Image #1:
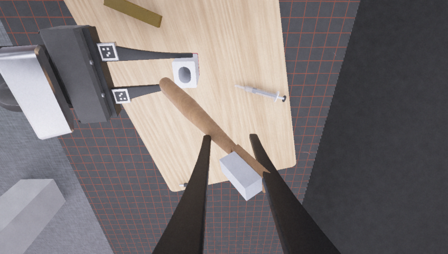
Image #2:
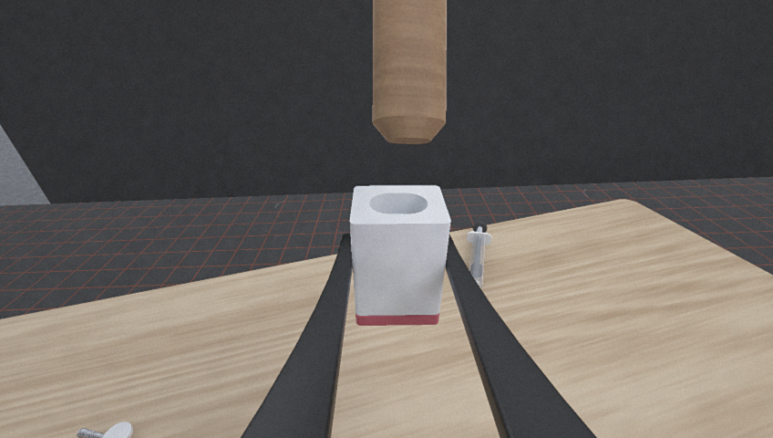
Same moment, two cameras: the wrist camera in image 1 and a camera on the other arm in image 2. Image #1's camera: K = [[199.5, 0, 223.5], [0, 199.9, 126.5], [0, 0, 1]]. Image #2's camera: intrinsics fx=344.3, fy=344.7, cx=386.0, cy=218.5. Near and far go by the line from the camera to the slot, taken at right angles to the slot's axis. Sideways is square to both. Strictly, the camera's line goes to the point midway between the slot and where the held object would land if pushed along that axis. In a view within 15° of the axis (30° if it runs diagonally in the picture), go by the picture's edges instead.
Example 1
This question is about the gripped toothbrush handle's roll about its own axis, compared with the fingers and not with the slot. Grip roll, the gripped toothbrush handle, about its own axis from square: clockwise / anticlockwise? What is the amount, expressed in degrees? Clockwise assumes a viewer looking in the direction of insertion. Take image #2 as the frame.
Anticlockwise, 9 degrees

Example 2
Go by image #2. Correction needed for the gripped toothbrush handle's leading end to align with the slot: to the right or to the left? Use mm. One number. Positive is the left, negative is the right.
2.2

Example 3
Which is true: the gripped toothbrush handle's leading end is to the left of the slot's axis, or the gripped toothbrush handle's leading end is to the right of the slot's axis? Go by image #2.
Right

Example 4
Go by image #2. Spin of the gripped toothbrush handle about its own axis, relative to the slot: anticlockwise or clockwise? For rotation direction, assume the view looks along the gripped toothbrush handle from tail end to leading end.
Anticlockwise

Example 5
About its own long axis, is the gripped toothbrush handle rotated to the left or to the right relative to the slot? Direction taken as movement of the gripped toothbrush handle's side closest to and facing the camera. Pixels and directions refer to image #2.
Right

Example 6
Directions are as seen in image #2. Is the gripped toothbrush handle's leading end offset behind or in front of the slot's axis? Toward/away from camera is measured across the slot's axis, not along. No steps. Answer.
In front

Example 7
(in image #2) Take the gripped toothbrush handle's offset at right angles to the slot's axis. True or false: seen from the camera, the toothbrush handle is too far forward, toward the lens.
True

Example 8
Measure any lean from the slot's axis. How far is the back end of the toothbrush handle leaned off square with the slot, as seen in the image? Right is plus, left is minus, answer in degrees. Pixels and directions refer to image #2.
-2°

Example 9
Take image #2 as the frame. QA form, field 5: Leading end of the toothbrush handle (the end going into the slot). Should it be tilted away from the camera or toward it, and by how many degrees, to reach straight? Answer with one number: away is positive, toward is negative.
30°

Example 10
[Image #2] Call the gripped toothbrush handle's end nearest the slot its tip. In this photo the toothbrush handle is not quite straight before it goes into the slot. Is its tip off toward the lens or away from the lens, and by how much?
Toward the lens, 30°
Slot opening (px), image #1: (184, 75)
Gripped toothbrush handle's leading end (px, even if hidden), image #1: (165, 84)
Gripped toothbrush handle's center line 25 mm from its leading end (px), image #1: (174, 93)
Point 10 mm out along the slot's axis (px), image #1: (183, 78)
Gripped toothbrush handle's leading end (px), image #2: (409, 140)
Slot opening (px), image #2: (398, 202)
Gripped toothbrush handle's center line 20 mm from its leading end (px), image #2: (409, 52)
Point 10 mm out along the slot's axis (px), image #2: (399, 172)
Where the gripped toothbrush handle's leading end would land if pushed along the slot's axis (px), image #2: (405, 230)
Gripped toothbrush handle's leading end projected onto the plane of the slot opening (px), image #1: (170, 76)
